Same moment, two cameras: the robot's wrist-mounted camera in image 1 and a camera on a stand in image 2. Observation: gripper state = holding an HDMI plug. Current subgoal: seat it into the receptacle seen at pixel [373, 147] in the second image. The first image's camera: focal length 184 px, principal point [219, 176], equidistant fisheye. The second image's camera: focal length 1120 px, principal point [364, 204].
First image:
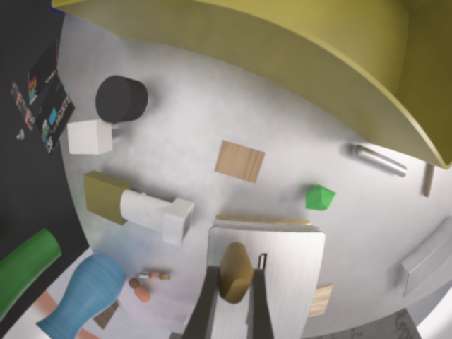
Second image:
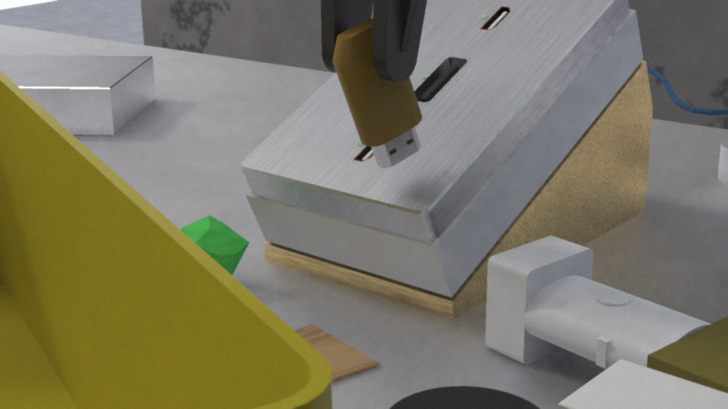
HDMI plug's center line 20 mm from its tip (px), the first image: [233, 267]

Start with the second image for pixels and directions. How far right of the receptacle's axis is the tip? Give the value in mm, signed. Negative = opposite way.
7.1

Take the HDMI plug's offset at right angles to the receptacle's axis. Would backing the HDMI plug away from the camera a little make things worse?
No

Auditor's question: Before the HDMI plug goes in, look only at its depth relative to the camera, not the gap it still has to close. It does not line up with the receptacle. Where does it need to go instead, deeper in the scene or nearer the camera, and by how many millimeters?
Deeper in the scene, 20.5 mm
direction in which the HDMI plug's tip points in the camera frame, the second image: [0.30, 0.83, 0.46]
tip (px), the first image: [231, 251]
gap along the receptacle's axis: 7.1 mm
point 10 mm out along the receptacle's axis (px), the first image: [263, 269]
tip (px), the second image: [401, 157]

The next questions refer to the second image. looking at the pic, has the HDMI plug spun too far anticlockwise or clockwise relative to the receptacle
clockwise

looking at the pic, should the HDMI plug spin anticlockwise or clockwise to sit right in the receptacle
anticlockwise
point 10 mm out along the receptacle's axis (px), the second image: [364, 121]
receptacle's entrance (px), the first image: [262, 263]
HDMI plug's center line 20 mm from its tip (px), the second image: [381, 97]
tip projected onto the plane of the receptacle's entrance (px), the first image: [232, 248]
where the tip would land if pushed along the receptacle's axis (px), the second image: [407, 176]

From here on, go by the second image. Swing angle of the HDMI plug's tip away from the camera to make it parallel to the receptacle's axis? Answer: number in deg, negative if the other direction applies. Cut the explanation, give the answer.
9

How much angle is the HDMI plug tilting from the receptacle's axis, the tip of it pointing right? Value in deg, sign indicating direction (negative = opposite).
1
